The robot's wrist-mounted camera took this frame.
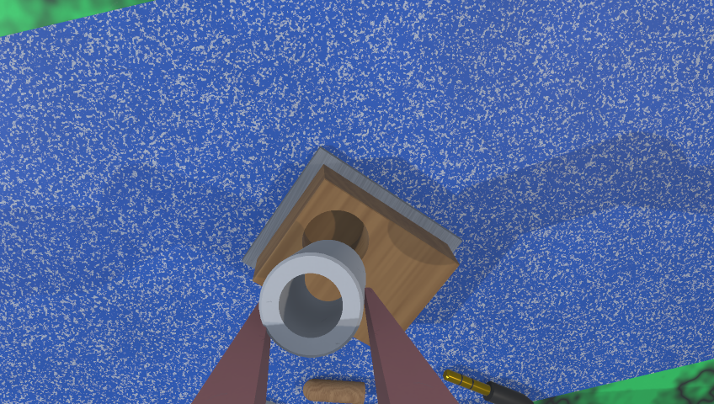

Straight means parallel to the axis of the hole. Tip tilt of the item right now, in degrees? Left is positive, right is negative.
-5°
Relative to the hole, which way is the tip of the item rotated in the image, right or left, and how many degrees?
Right, 5 degrees
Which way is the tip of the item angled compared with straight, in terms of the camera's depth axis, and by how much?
Away from the camera, 21°
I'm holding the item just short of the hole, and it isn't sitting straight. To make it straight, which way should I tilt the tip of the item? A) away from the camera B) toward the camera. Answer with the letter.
B
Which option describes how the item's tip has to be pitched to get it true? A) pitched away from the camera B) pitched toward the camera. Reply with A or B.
B
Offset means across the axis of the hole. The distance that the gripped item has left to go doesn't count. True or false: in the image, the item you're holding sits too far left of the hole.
True
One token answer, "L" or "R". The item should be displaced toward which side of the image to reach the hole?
R
